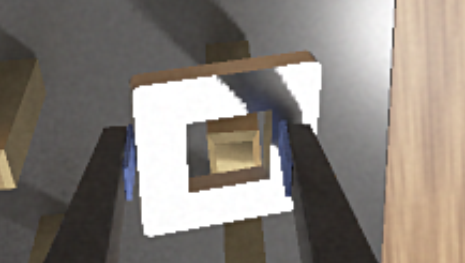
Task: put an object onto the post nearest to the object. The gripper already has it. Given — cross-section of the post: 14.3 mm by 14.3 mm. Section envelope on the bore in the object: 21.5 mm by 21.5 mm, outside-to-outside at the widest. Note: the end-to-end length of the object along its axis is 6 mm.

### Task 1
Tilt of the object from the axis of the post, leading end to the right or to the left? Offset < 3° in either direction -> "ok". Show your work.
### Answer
Leading end at [223, 138]
10 mm back along its center line: [234, 162]
If it were straight, that would be at [224, 164]
The difference has a component of 10.0 px to the right
At about 4.16 px/mm, that's 10.0 / 4.16 = 2.4 mm
Its back end leans asin(2.4 / 10) = 14° that way, so its leading end points to the left
So: left
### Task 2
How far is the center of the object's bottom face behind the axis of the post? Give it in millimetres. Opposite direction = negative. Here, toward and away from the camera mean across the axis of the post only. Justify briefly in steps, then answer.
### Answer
Leading end at [223, 138], post at [234, 156]
Gap along the axis ≈ 11.1 mm
Pushed straight on, it lands at [222, 112]
Its miss has a component of 44.7 px toward the viewer
Scale that way ≈ 2.93 px/mm
Offset = 44.7 / 2.93 = 15.3 mm
So: -15.3
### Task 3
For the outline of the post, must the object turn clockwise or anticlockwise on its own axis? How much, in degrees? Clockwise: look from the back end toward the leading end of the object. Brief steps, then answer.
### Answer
Across its leading end, its midline runs from [134, 153] to [307, 124]
Matched to the post, that would run from [135, 158] to [307, 119]
So it's rolled about 5° clockwise
So: anticlockwise, 5°
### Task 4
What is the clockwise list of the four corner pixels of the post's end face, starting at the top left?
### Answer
[214, 143], [252, 140], [254, 169], [217, 172]
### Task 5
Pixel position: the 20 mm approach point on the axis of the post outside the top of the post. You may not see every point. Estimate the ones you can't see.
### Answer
[238, 207]
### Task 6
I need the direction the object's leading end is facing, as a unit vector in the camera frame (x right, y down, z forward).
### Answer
[-0.24, -0.49, 0.84]
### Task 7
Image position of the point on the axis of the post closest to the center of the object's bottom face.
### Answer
[236, 183]
